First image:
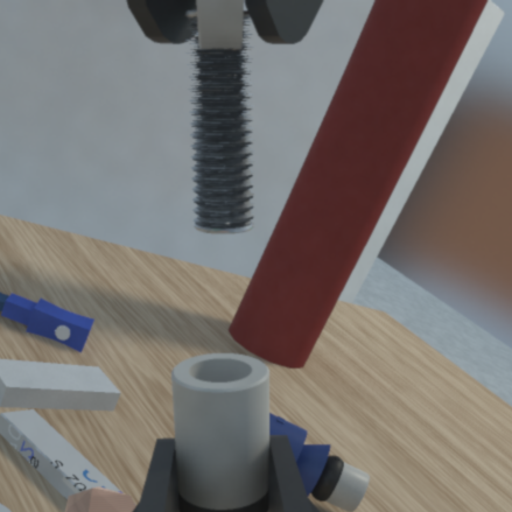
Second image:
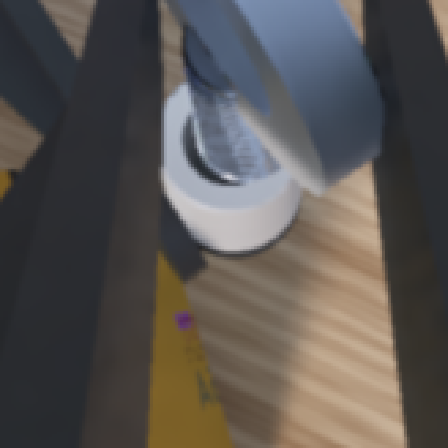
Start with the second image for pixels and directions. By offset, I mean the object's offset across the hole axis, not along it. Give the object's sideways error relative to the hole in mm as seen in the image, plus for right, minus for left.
+2.2 mm
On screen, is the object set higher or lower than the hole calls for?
lower
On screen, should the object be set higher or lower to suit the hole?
higher
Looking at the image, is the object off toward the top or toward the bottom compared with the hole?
It's off toward the bottom of the image.
